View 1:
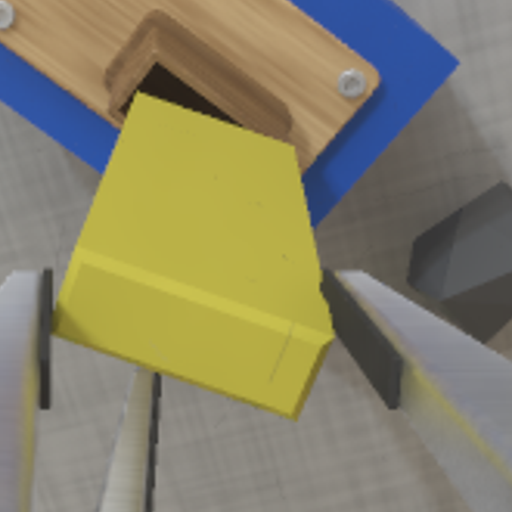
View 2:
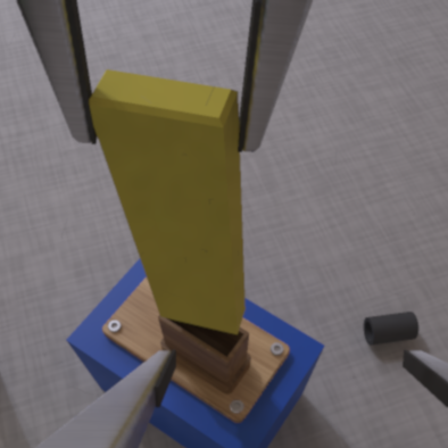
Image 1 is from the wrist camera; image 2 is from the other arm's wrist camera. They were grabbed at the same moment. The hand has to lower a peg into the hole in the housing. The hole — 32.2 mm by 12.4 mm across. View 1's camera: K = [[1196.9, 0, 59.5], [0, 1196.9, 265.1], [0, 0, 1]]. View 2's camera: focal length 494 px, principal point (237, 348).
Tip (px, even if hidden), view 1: (204, 145)
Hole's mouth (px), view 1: (201, 134)
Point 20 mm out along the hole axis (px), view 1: (204, 163)
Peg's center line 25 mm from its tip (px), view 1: (201, 179)
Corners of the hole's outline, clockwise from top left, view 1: (156, 61), (285, 157), (245, 204), (118, 110)
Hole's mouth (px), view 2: (203, 325)
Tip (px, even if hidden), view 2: (203, 314)
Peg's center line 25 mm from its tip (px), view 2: (196, 278)
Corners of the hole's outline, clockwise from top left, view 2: (180, 294), (244, 334), (227, 357), (162, 316)
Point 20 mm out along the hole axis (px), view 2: (201, 301)
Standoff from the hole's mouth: 9.1 mm
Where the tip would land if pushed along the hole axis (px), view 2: (204, 324)
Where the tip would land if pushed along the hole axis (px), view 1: (203, 133)
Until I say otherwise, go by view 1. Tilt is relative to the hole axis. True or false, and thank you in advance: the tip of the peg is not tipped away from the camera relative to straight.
False
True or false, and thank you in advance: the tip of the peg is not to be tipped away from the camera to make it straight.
True
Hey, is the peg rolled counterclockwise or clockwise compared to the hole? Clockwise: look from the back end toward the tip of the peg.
Counterclockwise
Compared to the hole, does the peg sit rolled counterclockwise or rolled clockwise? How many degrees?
18° counterclockwise
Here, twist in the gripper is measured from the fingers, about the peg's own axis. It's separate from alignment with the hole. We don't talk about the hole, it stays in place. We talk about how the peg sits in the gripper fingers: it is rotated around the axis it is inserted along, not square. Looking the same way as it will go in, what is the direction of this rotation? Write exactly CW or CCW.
CW
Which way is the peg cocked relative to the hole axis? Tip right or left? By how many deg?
3° right
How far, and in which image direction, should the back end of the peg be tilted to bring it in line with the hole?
3° to the right
